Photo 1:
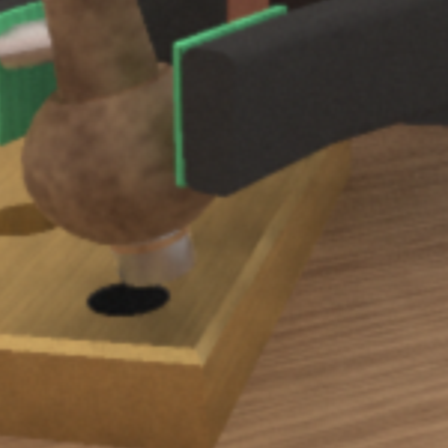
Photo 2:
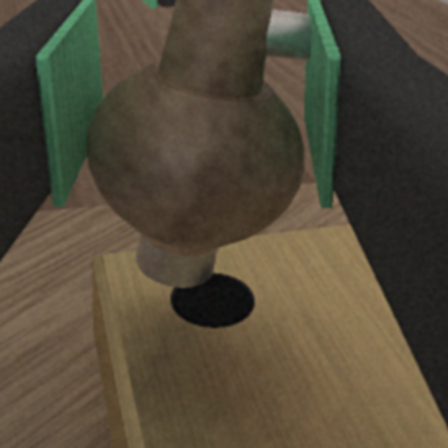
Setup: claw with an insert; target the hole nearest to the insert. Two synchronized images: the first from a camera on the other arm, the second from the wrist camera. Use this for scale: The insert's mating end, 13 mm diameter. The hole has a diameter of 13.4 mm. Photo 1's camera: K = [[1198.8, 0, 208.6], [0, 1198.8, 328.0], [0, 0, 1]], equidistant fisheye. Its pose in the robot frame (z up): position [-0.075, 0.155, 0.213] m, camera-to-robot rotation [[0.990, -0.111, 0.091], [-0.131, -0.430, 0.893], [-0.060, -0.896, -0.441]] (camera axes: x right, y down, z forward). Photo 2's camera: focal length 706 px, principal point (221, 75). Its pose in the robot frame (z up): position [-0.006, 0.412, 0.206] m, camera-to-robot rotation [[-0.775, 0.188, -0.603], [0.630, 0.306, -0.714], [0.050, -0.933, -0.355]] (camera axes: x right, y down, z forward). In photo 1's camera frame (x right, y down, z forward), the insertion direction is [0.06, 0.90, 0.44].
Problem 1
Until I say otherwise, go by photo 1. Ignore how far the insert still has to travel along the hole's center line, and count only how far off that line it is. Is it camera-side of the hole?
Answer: Yes.
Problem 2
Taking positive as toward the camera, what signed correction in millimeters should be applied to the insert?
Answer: -4 mm
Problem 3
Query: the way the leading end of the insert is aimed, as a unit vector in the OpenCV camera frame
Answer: [0.22, 0.88, 0.43]
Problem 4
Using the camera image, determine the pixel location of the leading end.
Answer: (158, 269)
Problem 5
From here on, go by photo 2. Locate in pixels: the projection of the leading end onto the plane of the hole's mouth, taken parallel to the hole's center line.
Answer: (173, 297)
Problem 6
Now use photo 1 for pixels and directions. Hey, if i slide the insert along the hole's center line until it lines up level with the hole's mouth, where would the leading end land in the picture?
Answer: (161, 304)
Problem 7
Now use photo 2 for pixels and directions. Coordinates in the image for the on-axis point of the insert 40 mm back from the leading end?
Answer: (219, 28)
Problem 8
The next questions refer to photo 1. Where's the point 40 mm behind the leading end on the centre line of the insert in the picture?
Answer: (96, 33)
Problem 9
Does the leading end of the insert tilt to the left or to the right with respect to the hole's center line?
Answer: Right
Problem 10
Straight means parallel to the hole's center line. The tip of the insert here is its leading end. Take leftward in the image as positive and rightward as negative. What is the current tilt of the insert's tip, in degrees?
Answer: -9°
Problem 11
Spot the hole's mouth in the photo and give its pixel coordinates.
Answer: (128, 298)
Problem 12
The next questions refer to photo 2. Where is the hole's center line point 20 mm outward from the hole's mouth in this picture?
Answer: (218, 193)
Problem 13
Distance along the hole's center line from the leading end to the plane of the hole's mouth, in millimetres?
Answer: 6 mm
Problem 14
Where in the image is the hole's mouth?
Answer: (212, 298)
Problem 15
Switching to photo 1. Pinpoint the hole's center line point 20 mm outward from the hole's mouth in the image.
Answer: (117, 186)
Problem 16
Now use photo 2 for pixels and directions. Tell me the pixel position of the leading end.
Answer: (174, 265)
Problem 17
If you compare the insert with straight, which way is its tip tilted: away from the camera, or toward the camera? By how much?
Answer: Toward the camera, 5 degrees
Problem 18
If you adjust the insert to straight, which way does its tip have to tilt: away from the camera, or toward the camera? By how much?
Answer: Away from the camera, 5 degrees
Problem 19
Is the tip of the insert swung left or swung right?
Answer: It's swung left.
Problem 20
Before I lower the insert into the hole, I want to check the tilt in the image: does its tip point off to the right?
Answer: No
